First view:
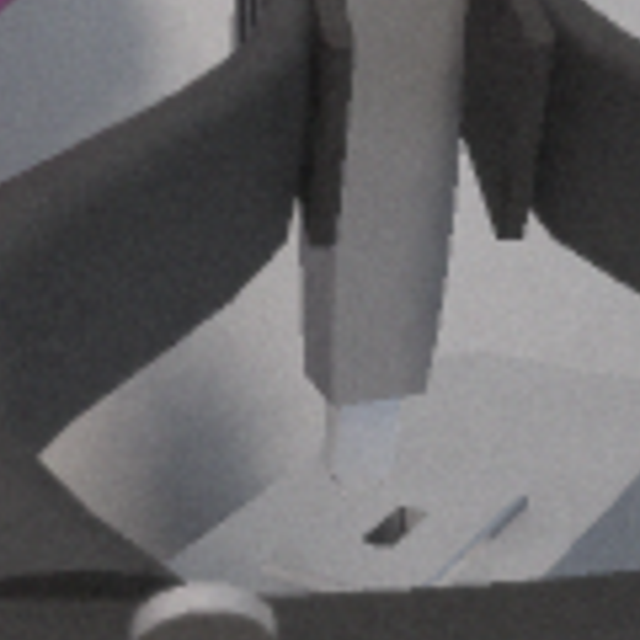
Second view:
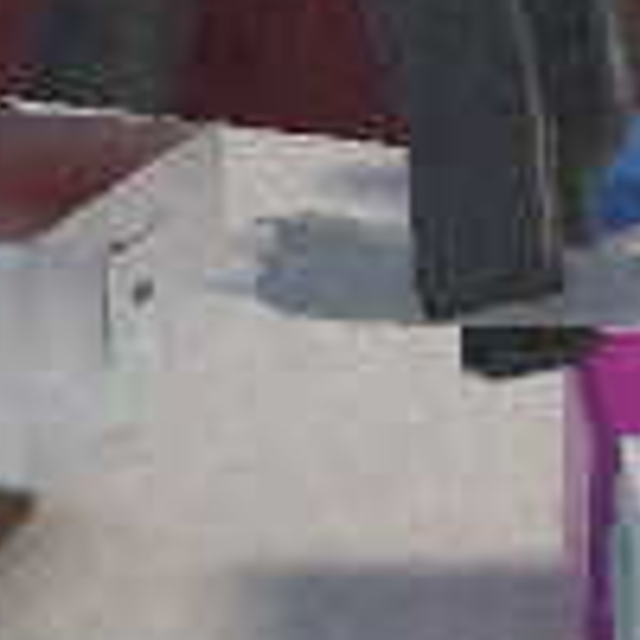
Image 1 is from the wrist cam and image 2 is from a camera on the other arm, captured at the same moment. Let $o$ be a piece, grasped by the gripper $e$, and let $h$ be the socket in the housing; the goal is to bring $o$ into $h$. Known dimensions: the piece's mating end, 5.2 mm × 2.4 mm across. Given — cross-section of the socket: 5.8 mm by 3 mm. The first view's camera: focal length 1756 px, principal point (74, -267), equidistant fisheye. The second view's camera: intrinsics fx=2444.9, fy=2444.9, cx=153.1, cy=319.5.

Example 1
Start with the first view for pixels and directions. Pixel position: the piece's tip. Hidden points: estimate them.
(356, 492)

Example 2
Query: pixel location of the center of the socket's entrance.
(395, 526)

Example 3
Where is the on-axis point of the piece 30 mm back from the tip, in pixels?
(381, 118)

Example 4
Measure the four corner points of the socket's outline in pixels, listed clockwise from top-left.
(358, 540), (400, 504), (431, 512), (389, 549)

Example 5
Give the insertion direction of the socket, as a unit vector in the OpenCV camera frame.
[0.16, 0.98, 0.10]

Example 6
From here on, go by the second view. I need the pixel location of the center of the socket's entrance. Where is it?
(142, 289)

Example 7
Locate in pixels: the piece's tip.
(201, 283)

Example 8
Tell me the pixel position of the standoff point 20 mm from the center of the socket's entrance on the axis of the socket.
(308, 304)

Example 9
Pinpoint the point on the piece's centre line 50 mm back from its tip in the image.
(616, 287)

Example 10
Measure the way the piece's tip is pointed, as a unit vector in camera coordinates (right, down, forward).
[-0.86, -0.02, 0.51]

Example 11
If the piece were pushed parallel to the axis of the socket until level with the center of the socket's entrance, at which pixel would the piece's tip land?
(156, 278)

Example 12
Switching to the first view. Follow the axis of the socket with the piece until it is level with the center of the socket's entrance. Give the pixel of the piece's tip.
(364, 552)

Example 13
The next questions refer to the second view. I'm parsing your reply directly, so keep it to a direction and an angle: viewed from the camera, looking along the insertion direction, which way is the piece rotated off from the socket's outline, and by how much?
clockwise 31°

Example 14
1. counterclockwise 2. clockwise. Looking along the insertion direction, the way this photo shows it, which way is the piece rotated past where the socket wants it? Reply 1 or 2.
2

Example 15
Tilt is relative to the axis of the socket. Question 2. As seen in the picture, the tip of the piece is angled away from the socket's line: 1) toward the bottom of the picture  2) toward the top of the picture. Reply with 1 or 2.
1

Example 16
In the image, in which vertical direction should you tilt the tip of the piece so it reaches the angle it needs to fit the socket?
Up

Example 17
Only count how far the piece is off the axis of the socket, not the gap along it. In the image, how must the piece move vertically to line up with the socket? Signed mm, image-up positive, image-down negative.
-1 mm

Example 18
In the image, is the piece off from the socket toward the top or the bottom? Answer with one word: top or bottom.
top

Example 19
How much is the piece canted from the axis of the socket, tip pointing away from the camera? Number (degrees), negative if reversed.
9

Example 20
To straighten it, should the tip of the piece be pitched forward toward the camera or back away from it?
The tip should be pitched forward toward the camera.

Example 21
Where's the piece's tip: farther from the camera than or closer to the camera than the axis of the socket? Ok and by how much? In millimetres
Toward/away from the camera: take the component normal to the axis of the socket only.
farther, 4 mm

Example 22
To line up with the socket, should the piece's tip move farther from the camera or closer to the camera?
closer

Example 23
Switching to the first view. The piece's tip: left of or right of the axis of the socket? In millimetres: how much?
left, 3 mm
